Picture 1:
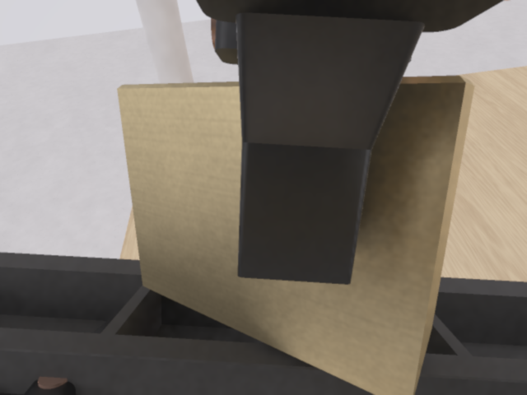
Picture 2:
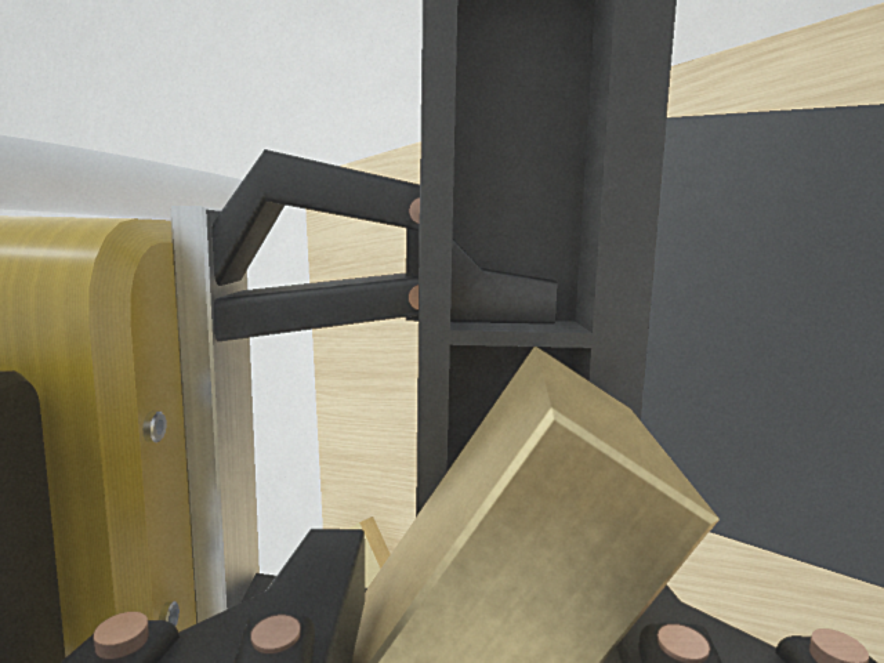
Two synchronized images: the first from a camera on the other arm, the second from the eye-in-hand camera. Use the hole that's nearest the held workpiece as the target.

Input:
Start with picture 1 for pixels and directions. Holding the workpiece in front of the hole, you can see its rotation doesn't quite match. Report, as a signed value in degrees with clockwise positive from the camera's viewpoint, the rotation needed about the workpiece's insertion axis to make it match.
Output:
-32 degrees
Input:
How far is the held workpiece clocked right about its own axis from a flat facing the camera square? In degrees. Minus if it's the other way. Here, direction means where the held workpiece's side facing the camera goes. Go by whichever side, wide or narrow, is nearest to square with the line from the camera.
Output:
-32
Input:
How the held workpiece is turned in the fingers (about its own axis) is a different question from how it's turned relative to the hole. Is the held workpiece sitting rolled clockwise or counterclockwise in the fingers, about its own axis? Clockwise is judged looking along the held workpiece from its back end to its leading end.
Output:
clockwise
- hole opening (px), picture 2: [513, 506]
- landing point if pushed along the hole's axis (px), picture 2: [492, 494]
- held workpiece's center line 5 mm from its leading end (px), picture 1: [272, 285]
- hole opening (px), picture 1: [282, 308]
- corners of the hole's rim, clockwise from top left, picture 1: [160, 276], [403, 289], [457, 355], [114, 334]
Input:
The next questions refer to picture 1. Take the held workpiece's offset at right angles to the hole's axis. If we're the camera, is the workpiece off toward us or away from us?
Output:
toward us
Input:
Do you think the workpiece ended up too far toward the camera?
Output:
Yes
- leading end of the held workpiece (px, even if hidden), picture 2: [493, 500]
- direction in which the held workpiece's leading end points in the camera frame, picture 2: [0.13, -0.12, 0.98]
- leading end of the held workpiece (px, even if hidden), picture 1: [272, 307]
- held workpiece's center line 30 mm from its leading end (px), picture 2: [484, 603]
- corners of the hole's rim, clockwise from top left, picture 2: [449, 344], [591, 347], [570, 653], [442, 650]
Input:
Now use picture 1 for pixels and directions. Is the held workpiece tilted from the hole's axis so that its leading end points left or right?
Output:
right
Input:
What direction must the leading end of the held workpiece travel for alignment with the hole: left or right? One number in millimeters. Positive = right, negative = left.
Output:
+2.0
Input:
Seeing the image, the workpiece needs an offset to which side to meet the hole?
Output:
The right
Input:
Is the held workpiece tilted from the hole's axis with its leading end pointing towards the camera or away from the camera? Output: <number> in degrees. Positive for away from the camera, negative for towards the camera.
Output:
+7
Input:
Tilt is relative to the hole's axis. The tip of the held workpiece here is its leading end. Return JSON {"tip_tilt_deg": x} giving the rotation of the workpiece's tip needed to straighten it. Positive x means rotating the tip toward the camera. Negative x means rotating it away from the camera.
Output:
{"tip_tilt_deg": 7}
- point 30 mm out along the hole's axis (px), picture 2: [541, 621]
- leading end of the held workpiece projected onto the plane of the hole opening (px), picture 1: [271, 318]
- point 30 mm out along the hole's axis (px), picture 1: [291, 164]
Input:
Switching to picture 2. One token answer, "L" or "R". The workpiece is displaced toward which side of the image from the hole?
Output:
L
